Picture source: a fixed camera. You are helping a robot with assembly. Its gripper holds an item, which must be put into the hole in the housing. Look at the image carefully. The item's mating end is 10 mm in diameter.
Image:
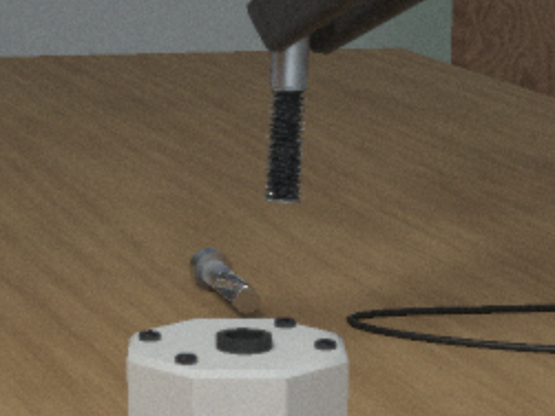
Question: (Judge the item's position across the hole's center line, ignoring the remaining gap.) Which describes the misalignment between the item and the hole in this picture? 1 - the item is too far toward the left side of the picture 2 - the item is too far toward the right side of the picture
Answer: 2
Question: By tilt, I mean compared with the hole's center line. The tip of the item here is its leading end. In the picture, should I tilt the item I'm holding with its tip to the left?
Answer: No
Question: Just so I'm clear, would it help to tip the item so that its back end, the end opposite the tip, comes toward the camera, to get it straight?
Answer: Yes
